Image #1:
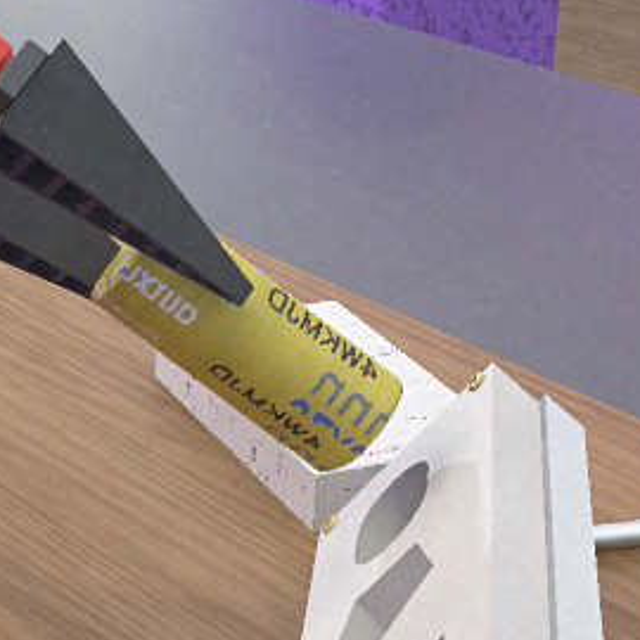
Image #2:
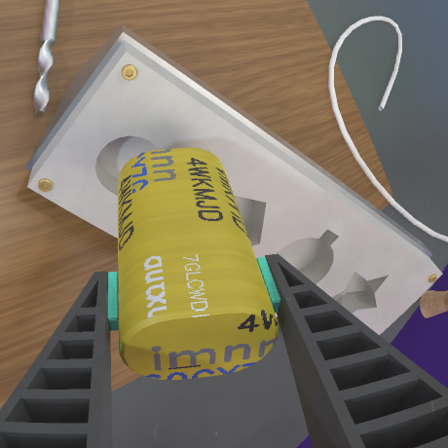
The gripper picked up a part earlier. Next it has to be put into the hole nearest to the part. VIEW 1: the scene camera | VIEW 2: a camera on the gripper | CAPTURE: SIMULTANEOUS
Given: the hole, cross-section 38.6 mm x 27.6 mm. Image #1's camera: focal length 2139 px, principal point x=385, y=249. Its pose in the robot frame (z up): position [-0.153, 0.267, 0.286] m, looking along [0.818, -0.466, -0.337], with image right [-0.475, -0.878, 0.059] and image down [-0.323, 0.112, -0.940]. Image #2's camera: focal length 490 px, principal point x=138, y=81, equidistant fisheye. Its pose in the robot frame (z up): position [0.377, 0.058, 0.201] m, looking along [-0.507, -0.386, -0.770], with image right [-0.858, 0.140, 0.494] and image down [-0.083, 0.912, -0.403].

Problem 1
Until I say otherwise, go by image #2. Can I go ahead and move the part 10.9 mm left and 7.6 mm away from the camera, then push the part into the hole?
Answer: Not yet. Swing the part's back end 3° towards the camera, pivoting on its tip. Turn it 40° clockwise, as seen from its back end. Then make that move, and guide it straight in.
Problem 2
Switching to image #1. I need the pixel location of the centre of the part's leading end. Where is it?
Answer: x=363, y=428
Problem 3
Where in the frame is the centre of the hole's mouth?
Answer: x=391, y=512
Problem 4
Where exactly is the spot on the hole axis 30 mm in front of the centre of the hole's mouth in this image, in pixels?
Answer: x=304, y=438
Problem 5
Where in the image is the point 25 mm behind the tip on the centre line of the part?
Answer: x=285, y=370
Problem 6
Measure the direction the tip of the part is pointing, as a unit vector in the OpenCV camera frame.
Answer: [0.77, 0.61, 0.19]
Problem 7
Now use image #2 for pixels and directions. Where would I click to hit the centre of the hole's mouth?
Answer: x=141, y=174
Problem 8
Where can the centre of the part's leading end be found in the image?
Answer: x=171, y=180
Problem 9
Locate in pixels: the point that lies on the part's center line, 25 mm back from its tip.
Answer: x=179, y=223
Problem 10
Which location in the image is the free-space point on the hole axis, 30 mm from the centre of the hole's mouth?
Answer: x=146, y=216
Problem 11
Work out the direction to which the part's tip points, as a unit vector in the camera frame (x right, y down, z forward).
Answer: [-0.04, -0.37, 0.93]
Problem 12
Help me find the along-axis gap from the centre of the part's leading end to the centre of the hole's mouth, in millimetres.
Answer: 21.6
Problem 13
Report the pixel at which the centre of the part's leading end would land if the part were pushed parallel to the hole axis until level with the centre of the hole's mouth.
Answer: x=165, y=152
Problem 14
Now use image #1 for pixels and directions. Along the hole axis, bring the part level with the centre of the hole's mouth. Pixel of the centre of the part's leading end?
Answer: x=425, y=482
